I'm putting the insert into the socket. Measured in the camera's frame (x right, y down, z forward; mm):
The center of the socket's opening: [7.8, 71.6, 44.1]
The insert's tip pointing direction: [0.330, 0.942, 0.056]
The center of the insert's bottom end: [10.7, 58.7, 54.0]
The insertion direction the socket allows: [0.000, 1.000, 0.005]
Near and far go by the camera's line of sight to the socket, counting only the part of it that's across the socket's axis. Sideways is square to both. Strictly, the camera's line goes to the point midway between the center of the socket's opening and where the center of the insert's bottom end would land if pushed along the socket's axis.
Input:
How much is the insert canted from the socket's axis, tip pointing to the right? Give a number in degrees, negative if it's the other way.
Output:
18
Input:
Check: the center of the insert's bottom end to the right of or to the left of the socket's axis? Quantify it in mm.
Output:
1 mm right
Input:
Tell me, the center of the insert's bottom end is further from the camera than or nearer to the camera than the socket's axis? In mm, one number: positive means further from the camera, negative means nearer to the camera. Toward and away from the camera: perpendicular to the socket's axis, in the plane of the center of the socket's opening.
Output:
10
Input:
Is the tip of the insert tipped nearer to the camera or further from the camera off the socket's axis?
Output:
Further
